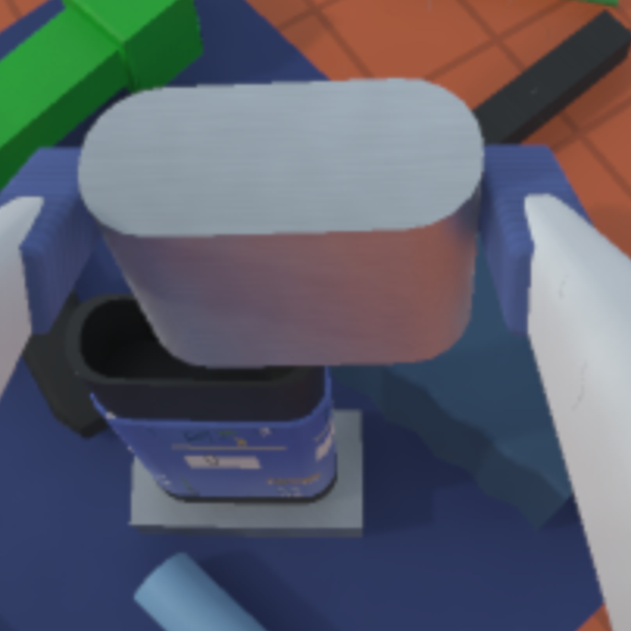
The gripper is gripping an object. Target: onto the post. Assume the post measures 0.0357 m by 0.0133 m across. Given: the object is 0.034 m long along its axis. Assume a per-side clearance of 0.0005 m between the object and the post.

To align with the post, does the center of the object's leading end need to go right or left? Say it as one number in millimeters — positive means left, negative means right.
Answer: 16.2
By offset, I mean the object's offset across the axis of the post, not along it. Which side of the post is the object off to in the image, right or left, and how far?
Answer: Right, 16.2 mm
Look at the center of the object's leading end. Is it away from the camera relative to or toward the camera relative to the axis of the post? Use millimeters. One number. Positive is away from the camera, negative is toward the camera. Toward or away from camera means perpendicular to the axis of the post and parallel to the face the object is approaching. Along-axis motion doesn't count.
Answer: -4.9
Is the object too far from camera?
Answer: No
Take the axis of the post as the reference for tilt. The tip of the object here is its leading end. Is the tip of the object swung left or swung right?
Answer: It's swung right.
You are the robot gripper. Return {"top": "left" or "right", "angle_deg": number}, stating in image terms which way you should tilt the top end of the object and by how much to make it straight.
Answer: {"top": "right", "angle_deg": 2.4}
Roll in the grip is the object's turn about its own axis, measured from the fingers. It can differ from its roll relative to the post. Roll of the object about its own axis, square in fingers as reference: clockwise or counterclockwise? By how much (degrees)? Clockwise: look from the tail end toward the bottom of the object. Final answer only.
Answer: Clockwise, 0.1°
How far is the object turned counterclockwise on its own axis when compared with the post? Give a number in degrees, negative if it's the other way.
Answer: 0.0
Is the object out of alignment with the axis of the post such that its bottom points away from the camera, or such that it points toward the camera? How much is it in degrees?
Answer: Toward, 4.0°
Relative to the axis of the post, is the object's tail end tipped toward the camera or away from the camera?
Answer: Away
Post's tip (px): (190, 339)
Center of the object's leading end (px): (310, 301)
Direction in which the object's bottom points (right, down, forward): [0.05, 0.58, 0.81]
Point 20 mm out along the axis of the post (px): (168, 284)
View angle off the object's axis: 25.3°
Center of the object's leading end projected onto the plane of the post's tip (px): (314, 342)
